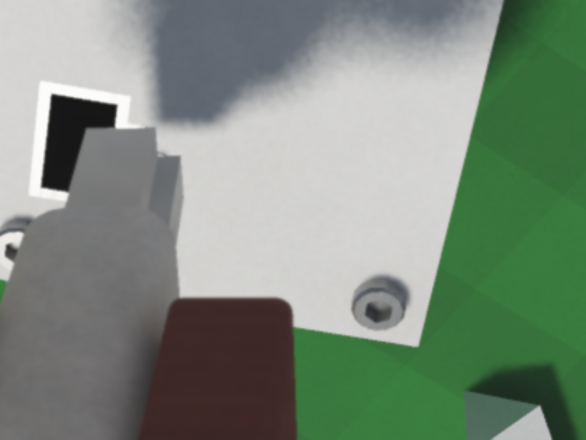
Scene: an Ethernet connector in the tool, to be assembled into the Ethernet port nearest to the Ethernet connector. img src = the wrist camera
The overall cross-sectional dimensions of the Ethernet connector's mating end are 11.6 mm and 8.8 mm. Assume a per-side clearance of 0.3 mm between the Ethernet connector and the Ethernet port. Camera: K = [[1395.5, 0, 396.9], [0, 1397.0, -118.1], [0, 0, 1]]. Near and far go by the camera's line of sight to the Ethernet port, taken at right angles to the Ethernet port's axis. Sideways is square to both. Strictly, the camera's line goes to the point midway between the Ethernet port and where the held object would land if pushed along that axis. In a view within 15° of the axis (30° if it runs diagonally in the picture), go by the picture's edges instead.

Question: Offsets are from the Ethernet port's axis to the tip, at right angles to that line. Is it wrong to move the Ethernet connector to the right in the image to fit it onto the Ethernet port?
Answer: Yes
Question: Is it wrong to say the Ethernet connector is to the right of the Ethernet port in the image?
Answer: No
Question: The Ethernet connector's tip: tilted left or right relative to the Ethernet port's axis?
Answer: Left
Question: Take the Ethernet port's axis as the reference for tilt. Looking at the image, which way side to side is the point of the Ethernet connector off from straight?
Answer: Left
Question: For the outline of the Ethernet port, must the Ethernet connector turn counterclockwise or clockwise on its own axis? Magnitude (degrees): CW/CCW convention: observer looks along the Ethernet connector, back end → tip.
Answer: 11° clockwise
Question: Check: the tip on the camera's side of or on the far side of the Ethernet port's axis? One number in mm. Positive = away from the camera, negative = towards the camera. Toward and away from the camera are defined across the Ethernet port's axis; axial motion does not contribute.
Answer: -6
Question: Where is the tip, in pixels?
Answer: (126, 176)
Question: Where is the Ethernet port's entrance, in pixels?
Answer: (78, 146)
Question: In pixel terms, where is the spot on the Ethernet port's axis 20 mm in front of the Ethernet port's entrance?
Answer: (30, 267)
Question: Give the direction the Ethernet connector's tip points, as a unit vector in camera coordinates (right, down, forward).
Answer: [-0.05, -0.39, 0.92]
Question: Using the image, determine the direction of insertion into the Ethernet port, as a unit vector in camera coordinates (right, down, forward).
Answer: [0.02, -0.39, 0.92]
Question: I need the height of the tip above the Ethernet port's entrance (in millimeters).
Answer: 11
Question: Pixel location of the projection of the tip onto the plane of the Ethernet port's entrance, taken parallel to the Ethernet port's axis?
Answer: (146, 116)
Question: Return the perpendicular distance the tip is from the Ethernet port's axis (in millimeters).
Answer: 8
